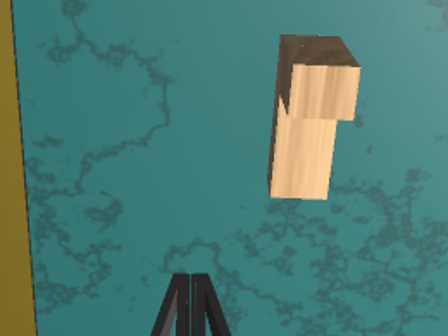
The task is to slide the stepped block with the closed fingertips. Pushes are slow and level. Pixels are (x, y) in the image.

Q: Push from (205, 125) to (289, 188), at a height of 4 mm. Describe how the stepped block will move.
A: It slides, and turns counterclockwise by about 15° (seen from above).
